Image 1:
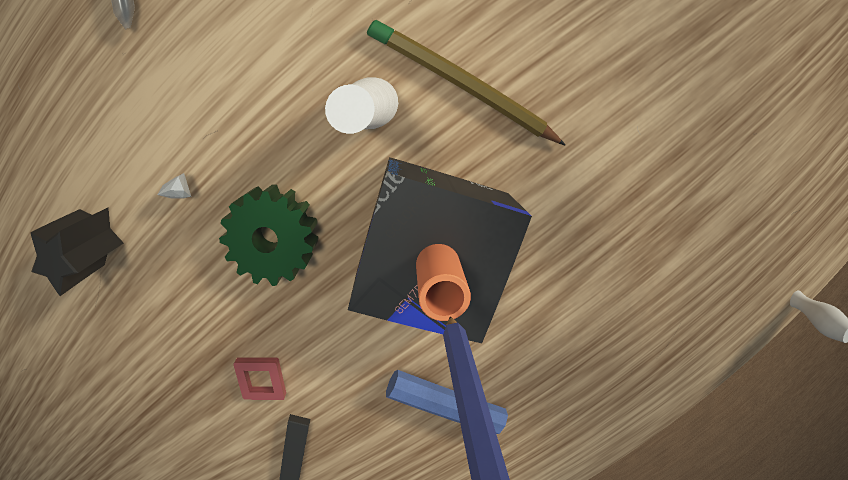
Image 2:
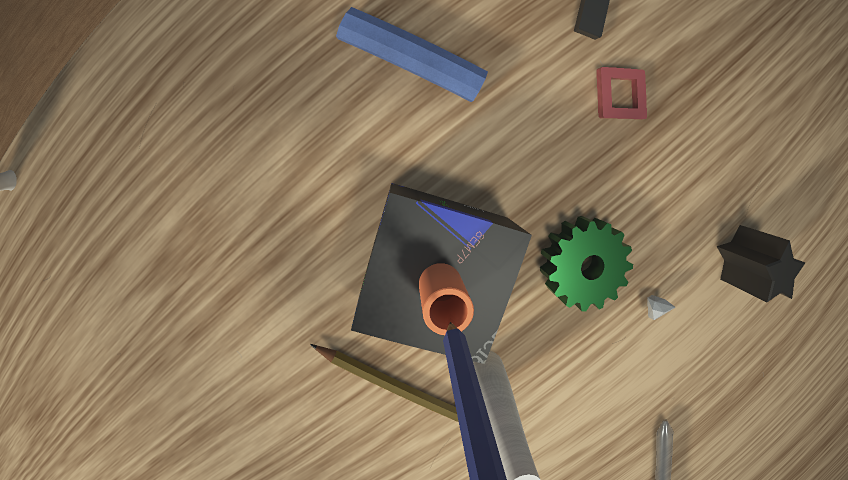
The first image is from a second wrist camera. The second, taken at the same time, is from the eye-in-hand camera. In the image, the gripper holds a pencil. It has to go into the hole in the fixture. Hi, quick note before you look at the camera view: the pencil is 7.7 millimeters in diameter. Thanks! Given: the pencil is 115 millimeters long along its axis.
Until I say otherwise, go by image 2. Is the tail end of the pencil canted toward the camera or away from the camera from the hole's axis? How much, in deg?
Away, 3°
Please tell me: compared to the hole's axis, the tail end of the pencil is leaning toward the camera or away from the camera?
Away
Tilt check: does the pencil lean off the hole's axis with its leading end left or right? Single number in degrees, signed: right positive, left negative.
1
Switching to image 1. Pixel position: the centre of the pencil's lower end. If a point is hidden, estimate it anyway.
[450, 317]
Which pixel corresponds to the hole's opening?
[444, 298]
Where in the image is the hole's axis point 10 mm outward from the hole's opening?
[447, 310]
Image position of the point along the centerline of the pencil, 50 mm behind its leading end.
[469, 394]
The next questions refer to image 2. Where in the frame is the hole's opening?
[448, 312]
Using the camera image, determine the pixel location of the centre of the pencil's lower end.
[450, 323]
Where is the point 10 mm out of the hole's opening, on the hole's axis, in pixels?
[451, 321]
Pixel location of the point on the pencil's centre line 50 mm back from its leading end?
[469, 401]
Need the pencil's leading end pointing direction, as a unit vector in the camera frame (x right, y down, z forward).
[-0.05, -0.26, 0.96]
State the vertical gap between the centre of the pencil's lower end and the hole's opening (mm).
13.8 mm
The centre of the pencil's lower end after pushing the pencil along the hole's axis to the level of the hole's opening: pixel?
[446, 309]
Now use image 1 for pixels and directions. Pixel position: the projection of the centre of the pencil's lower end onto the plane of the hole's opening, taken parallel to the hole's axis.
[446, 301]
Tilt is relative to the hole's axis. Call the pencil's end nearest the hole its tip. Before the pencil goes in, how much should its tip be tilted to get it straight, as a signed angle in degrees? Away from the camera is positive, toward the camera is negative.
-3°
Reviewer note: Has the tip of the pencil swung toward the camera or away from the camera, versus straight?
The tip has swung 3° away from the camera.
